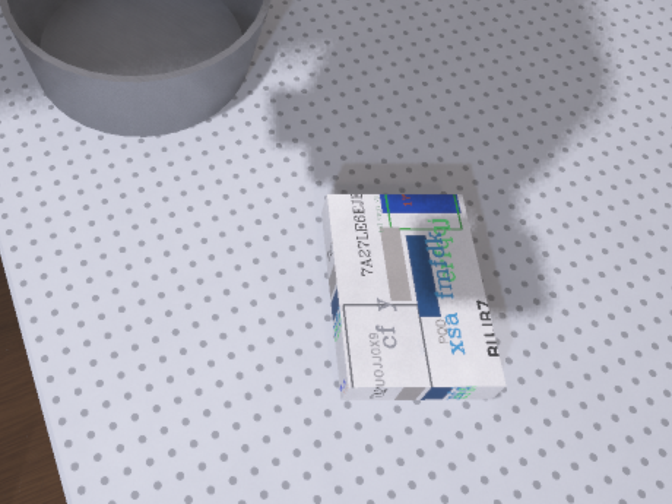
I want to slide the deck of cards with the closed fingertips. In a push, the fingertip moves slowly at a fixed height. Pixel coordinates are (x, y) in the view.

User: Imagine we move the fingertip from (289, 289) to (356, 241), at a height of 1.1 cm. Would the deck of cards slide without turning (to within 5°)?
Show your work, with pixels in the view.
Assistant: In the view, it goes mostly right.
The center of mass is at (405, 291).
The push's line passes above the center of mass.
Pushing right, above the center of mass, turns it clockwise.
Answer: No.
